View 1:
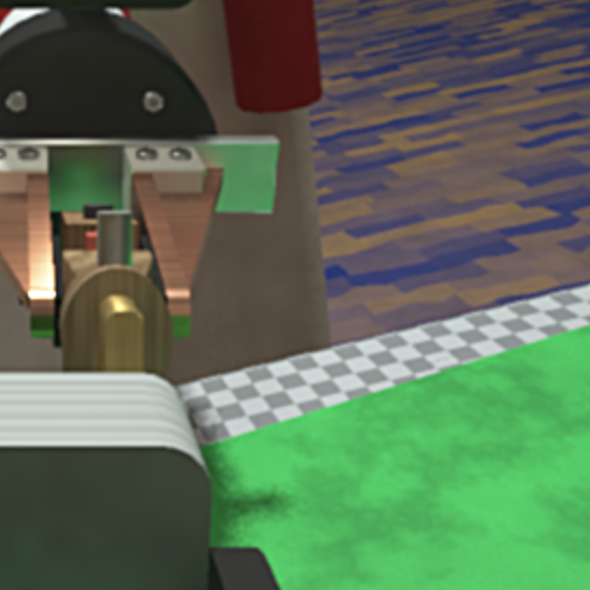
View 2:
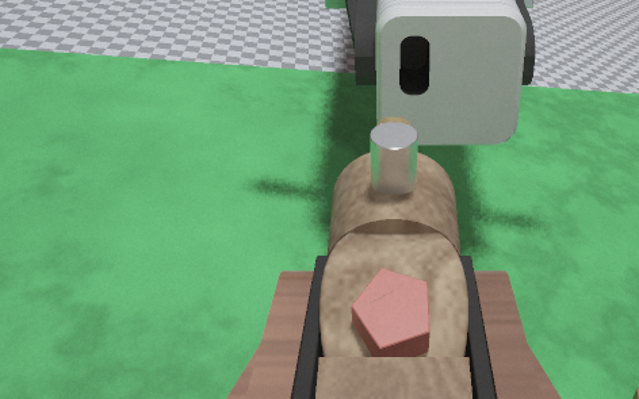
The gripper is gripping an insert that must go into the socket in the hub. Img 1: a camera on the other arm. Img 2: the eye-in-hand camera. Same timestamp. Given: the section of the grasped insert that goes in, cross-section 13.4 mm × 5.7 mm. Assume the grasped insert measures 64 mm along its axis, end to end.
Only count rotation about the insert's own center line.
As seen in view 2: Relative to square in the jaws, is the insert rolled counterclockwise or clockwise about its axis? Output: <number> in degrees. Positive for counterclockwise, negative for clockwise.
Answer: 0
